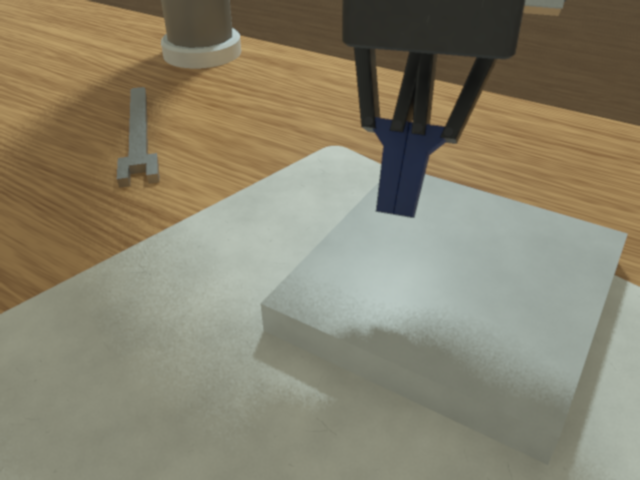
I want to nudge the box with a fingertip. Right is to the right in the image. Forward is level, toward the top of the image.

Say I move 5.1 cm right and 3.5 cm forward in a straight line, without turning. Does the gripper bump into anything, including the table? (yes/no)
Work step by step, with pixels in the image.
Path of the gripper's tip: (395, 214) to (478, 177)
Height above the table: 7.3 cm to 7.3 cm
Nothing is in the way.
Answer: no
